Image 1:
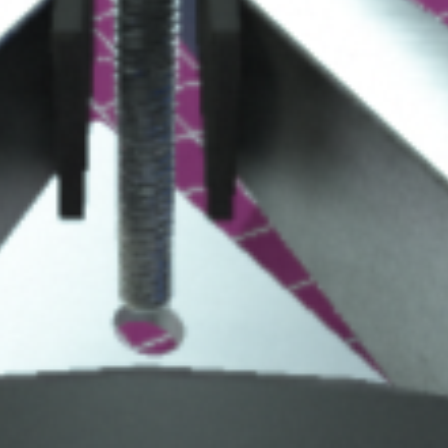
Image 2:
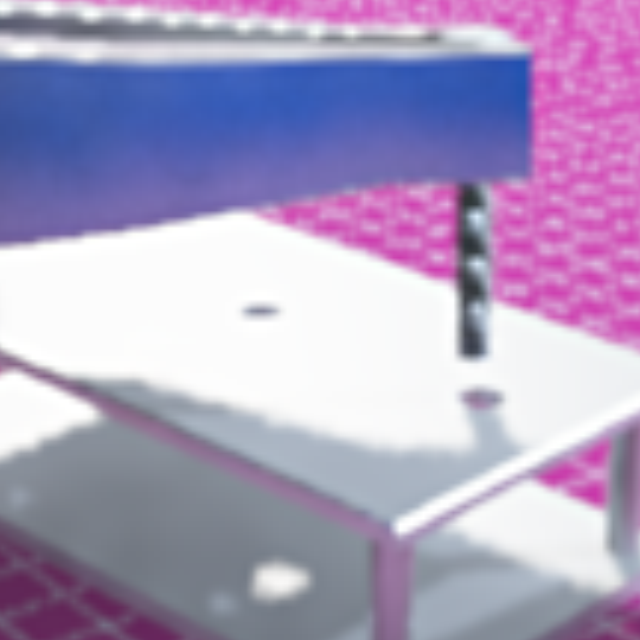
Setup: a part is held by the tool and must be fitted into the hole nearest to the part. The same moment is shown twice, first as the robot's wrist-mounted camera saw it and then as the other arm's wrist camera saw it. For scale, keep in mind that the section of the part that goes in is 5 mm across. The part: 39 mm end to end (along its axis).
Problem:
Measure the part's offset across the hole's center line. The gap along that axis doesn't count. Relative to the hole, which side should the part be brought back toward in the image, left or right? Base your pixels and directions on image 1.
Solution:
Right

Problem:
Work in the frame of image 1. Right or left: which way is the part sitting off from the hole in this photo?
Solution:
left

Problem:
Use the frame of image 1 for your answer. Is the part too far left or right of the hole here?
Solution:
left

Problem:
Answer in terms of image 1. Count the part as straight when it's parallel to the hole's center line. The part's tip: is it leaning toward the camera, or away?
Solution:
away

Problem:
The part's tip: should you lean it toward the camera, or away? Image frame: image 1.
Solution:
toward

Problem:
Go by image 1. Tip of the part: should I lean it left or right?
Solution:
Left.

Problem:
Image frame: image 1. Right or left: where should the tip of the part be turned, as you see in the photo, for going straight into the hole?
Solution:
left

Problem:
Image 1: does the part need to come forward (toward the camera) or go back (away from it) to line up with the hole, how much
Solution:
back, 1.1 mm

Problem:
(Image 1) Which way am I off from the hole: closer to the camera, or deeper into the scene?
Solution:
Closer to the camera.

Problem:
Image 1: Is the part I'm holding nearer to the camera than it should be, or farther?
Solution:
It's nearer than it should be.
